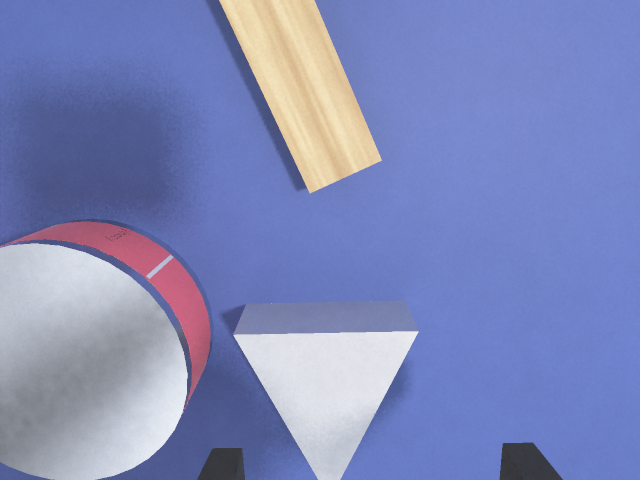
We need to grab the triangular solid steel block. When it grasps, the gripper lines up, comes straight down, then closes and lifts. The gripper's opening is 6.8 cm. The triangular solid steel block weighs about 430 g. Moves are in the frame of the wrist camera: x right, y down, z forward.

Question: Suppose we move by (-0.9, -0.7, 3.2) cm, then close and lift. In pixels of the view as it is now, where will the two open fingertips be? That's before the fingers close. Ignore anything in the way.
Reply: (234, 402) and (436, 398)

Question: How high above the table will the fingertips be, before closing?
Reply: 3.0 cm

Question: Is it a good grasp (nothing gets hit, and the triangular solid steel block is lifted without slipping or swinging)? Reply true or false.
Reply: false

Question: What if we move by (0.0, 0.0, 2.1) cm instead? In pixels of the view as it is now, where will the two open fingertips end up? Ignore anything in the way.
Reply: (255, 437) and (473, 433)
